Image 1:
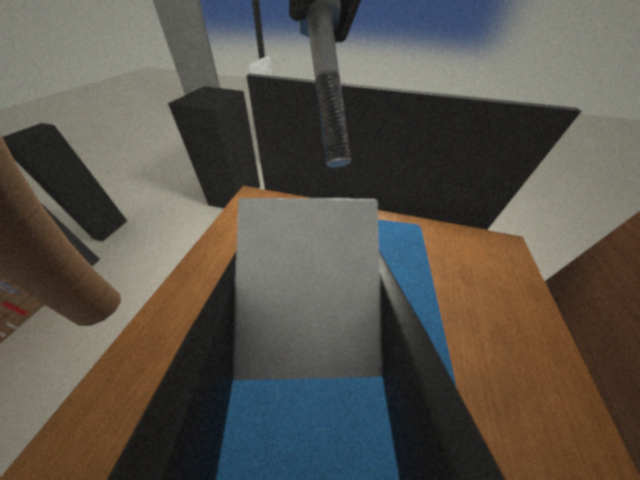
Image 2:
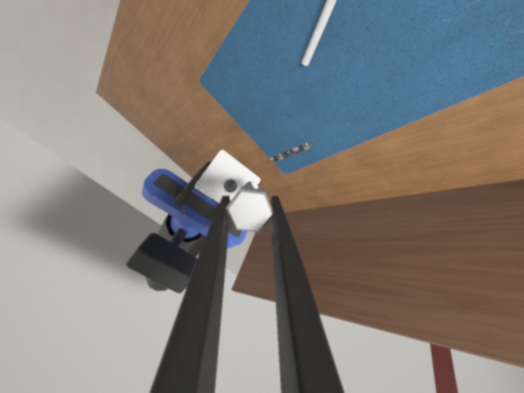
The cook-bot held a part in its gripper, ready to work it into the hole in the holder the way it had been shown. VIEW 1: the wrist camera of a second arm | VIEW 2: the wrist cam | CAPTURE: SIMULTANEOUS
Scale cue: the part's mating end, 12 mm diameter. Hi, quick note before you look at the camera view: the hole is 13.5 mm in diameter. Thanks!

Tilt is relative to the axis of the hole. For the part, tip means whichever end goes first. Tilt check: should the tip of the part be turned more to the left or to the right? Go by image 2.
left
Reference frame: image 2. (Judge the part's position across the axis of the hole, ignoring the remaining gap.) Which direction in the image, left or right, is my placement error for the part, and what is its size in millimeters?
Right, 15.0 mm
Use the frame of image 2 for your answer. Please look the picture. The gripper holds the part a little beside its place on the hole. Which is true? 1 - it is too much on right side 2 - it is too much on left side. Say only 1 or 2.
1
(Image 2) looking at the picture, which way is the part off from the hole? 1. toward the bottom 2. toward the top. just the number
2
